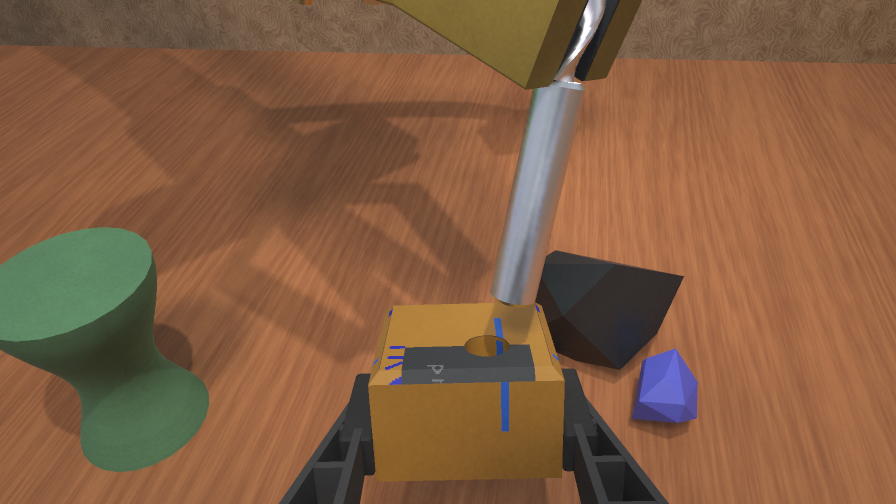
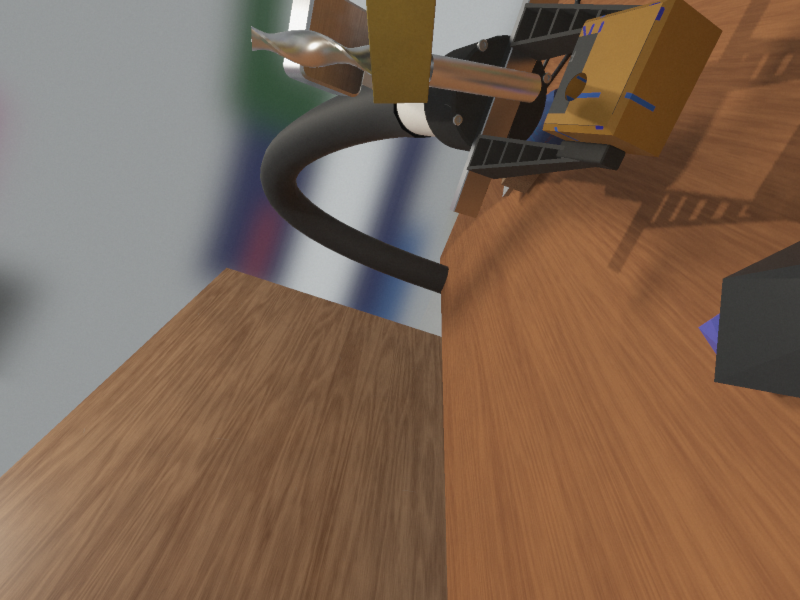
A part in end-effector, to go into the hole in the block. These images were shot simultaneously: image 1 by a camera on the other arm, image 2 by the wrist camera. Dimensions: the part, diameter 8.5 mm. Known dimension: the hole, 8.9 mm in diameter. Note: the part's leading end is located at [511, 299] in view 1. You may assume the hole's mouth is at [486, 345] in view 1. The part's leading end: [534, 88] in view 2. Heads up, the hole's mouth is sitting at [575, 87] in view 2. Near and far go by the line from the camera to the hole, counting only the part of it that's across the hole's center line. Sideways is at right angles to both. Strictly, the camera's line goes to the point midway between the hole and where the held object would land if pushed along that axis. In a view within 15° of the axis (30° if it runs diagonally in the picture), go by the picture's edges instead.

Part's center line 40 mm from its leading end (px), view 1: [561, 78]
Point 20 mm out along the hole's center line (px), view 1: [485, 249]
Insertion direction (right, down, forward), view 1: [0.03, 0.94, 0.33]
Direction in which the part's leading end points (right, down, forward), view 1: [-0.17, 0.93, 0.32]
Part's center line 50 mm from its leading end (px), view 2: [392, 63]
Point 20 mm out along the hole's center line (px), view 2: [529, 62]
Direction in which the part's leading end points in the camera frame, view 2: [0.94, -0.04, 0.34]
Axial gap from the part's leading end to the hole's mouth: 11.8 mm
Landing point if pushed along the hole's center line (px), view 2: [560, 101]
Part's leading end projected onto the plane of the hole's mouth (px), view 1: [511, 356]
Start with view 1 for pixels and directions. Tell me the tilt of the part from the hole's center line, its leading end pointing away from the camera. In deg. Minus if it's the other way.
-1
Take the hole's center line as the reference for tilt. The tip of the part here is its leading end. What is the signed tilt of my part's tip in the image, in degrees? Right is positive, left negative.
-12°
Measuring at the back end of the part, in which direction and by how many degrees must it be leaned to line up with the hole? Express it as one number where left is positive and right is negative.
+12°
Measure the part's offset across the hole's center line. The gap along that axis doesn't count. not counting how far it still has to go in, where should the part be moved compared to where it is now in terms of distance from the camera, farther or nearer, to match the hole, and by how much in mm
farther, 4.3 mm
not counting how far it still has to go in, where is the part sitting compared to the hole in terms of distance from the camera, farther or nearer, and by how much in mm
nearer, 4.3 mm
